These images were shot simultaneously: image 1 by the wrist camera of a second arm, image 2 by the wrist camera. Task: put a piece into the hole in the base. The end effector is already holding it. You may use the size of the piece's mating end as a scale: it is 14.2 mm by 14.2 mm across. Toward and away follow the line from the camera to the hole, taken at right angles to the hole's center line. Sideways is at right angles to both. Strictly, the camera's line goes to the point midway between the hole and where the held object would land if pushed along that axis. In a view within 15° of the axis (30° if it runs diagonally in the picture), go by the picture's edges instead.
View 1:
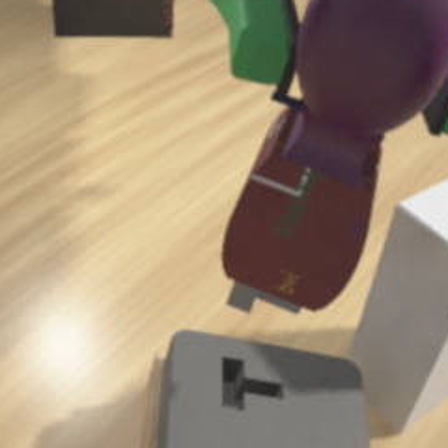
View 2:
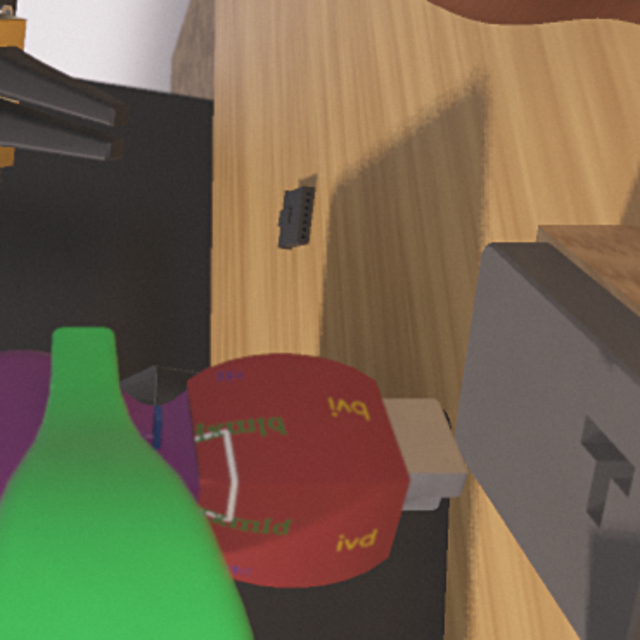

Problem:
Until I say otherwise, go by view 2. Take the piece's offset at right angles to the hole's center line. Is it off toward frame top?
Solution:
Yes
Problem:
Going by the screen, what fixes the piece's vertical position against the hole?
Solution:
Bring it lower
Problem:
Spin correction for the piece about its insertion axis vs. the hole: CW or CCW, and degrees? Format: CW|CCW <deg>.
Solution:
CCW 15
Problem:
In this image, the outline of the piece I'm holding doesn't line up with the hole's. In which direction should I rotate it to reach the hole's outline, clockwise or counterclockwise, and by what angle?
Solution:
Counterclockwise, 15°.
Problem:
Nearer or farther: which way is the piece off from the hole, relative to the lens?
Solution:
Nearer
